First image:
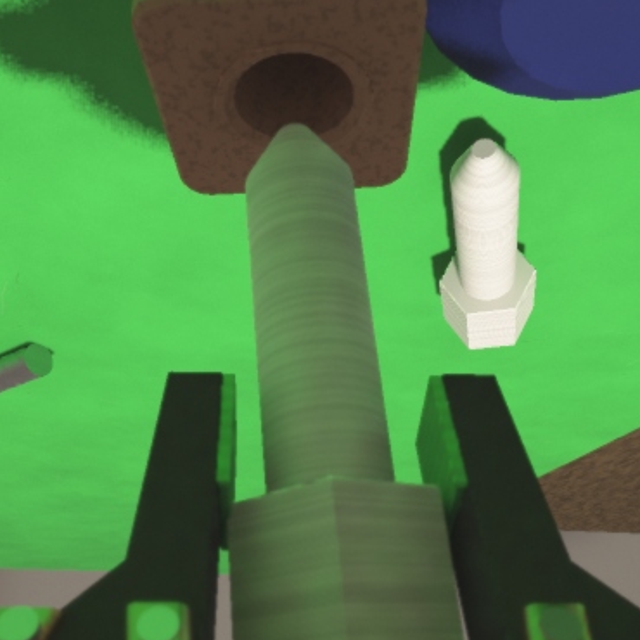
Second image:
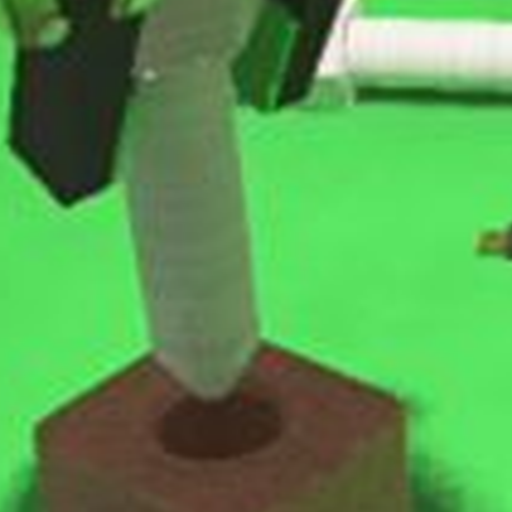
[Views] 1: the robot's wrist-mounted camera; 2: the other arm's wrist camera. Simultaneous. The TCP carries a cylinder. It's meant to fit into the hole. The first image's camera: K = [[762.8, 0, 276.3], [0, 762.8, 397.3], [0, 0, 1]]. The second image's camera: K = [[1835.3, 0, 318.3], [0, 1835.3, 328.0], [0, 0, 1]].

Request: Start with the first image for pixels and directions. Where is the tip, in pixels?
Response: [293, 136]
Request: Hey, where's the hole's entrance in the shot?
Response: [293, 106]
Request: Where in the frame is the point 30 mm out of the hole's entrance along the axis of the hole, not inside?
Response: [295, 243]
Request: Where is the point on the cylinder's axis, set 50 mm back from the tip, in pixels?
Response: [318, 373]
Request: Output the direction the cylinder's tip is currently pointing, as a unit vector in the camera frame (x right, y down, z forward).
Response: [-0.07, -0.91, 0.41]
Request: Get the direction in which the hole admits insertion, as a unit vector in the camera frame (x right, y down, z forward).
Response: [0.00, -0.94, 0.35]
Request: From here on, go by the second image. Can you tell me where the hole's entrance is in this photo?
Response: [219, 417]
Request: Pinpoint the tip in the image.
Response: [212, 387]
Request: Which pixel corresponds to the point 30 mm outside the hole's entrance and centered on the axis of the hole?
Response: [201, 273]
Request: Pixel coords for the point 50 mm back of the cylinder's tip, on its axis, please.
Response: [178, 149]
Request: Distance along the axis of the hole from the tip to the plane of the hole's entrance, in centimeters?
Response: 0.6 cm
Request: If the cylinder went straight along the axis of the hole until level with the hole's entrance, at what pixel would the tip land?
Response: [216, 415]
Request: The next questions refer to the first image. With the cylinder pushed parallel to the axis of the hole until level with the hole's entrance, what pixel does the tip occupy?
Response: [293, 109]
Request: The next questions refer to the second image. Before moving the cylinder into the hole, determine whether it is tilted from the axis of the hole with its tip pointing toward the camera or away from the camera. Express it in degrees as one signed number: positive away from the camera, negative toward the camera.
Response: 5
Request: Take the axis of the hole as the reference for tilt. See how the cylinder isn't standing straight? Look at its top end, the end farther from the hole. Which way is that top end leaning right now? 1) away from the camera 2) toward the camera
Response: 2
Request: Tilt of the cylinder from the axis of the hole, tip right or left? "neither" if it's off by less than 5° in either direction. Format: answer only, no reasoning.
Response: neither
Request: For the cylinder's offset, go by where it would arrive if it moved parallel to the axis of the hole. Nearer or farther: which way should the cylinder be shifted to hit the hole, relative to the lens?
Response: Nearer
